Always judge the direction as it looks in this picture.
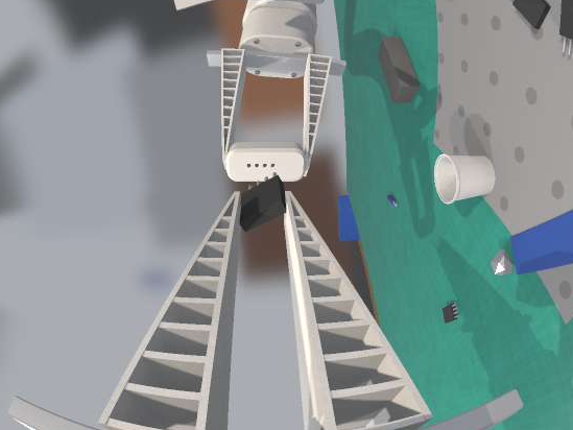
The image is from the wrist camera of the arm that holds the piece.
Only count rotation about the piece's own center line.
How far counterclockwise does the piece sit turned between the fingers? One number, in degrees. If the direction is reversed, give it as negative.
30
